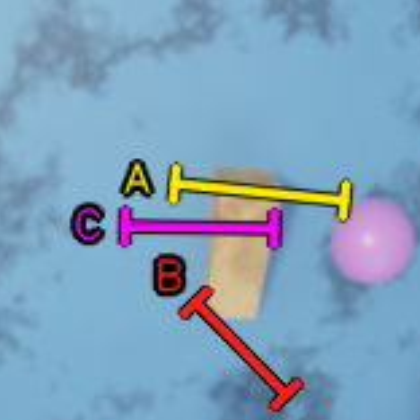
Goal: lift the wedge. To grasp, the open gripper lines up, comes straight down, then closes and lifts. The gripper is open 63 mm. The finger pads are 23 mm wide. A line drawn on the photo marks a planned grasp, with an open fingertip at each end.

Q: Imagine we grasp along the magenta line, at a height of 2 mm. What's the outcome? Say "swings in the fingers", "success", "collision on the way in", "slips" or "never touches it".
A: success
